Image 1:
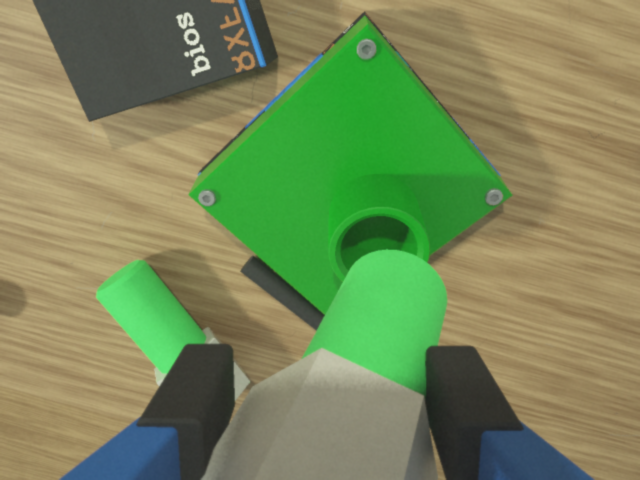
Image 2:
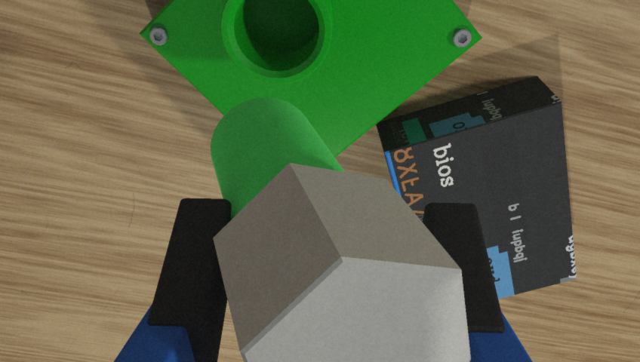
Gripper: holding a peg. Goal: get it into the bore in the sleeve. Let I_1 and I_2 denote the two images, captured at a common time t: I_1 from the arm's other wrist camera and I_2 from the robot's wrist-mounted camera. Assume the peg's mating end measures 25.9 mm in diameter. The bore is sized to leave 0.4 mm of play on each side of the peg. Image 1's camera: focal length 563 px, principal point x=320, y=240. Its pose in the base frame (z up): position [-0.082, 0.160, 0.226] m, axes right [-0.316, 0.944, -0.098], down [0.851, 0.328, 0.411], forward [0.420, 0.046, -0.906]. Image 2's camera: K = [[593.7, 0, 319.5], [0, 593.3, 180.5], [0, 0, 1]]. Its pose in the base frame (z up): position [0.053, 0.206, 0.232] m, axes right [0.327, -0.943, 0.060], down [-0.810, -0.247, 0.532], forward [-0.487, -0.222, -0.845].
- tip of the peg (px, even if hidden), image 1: x=396, y=291
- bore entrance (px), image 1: x=379, y=253
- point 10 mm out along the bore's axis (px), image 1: x=381, y=268
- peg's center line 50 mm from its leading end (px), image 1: x=340, y=439
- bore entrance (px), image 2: x=276, y=30
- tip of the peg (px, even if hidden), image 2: x=261, y=143
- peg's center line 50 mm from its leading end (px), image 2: x=315, y=255
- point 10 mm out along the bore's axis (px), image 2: x=273, y=38
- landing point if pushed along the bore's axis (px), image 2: x=277, y=84
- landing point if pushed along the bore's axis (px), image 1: x=381, y=207
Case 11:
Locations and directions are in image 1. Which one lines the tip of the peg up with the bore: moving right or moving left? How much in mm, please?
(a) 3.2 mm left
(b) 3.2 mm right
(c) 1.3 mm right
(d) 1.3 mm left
a
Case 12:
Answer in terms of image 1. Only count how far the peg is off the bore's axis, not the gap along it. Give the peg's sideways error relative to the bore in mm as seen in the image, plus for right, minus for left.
+3.2 mm
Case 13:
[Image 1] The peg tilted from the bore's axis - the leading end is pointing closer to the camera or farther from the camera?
farther
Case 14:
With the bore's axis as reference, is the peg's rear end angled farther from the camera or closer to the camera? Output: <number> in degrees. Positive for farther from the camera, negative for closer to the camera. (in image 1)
-4
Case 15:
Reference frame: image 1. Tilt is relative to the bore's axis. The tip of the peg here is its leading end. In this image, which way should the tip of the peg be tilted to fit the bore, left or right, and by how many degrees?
Left, 17 degrees
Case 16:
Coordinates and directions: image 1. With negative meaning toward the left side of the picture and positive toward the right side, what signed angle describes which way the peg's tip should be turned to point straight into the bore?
-17°
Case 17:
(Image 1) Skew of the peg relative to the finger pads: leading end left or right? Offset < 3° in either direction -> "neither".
right
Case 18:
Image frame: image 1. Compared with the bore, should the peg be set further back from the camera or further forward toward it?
Further back
